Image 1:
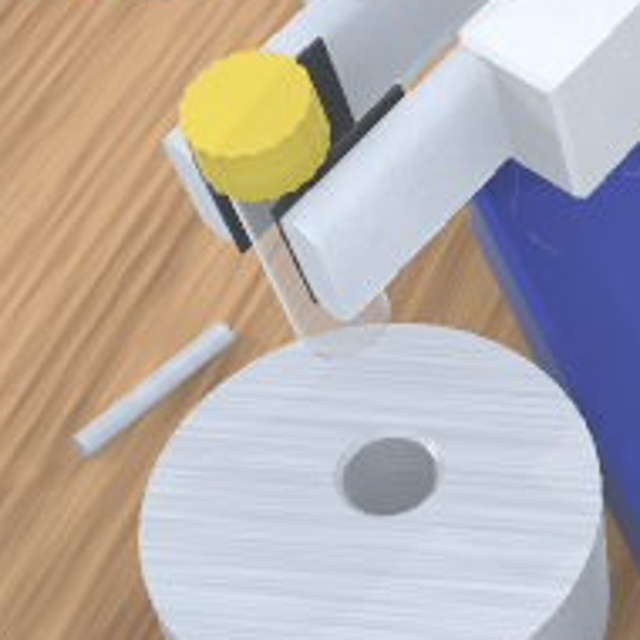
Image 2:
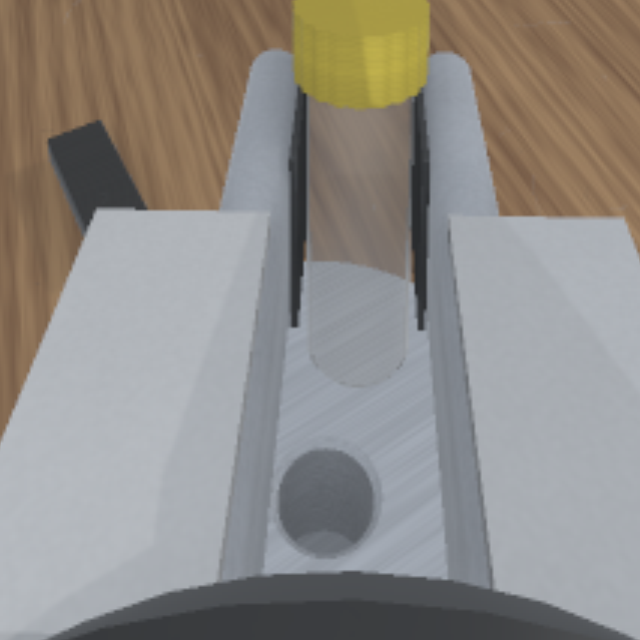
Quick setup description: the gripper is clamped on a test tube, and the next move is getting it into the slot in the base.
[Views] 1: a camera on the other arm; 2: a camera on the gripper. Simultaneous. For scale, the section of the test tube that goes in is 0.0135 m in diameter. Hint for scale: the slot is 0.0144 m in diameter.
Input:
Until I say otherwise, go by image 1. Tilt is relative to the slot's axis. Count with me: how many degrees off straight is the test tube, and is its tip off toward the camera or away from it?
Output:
7 degrees, away from the camera.
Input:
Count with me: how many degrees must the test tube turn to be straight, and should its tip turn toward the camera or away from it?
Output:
7 degrees, toward the camera.
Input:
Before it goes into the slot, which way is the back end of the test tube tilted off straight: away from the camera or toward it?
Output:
The back end is tilted 7° toward the camera.
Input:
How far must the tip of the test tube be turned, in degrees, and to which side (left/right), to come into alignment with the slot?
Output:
7 degrees, left
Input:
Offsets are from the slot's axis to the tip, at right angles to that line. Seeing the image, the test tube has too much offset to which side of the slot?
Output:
The left
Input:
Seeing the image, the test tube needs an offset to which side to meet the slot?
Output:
The right
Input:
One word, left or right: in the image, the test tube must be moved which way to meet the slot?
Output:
right
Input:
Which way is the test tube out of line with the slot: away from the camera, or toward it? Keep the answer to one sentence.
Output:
It is out of line away from the camera.
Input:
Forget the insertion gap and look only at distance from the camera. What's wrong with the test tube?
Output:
Too far from the camera.
